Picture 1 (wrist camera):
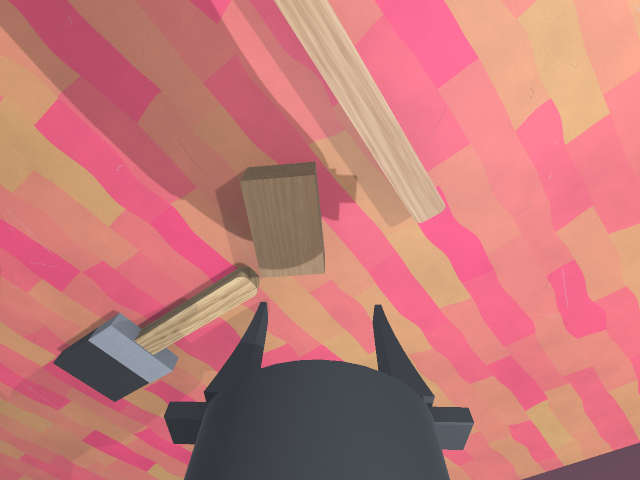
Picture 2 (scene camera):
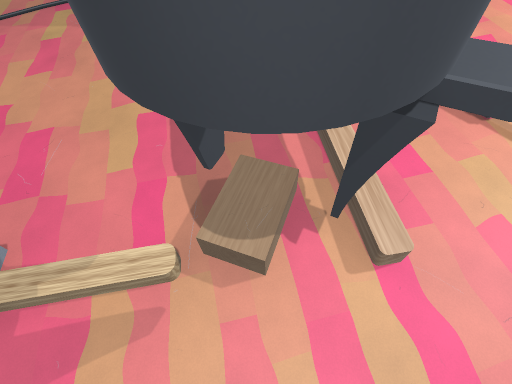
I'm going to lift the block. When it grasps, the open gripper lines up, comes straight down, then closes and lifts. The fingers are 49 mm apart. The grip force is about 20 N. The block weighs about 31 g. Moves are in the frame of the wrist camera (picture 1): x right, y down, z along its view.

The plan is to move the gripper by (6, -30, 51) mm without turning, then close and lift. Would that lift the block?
No.
